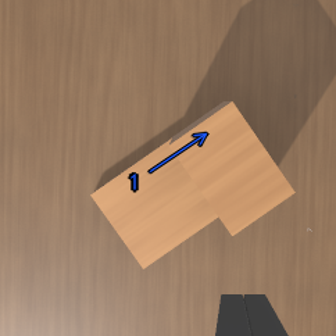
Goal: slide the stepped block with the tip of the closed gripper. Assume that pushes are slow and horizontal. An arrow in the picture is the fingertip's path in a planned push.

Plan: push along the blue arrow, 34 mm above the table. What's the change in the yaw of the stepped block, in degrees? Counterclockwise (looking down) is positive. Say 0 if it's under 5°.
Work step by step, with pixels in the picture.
The push goes from (149, 171) to (206, 134).
In the picture, it goes mostly right.
The center of mass is at (211, 170).
The push's line passes above the center of mass.
Pushing right, above the center of mass, turns it clockwise.
Answer: -27
